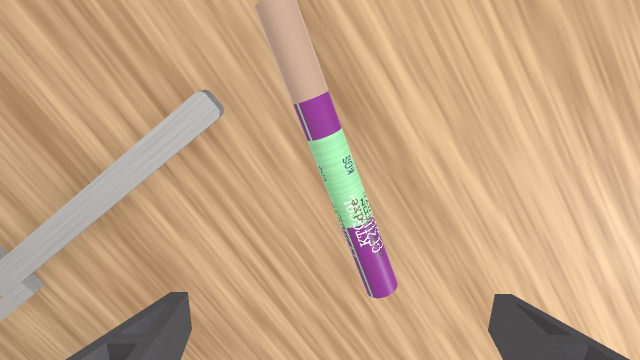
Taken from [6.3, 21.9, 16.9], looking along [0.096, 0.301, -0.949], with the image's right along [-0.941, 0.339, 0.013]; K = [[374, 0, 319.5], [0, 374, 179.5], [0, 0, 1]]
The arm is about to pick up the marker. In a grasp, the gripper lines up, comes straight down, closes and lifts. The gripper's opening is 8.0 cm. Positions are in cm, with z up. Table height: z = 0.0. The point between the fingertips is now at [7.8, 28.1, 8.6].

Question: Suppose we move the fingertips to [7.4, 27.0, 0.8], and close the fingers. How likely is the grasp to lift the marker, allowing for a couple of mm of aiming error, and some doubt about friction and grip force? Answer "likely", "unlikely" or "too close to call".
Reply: too close to call

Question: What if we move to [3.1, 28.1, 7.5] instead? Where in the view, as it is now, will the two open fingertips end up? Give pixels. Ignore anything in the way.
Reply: [355, 237] and [638, 239]

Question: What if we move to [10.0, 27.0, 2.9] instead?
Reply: [172, 211] and [370, 213]

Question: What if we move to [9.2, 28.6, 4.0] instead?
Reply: [200, 254] and [406, 256]

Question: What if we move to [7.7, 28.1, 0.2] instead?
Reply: [248, 195] and [415, 197]

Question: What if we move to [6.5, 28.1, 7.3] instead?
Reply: [243, 270] and [514, 272]

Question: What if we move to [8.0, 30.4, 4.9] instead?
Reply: [243, 297] and [456, 298]

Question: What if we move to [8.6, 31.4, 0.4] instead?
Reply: [256, 260] and [415, 261]

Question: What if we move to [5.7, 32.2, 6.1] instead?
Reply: [317, 339] and [541, 340]
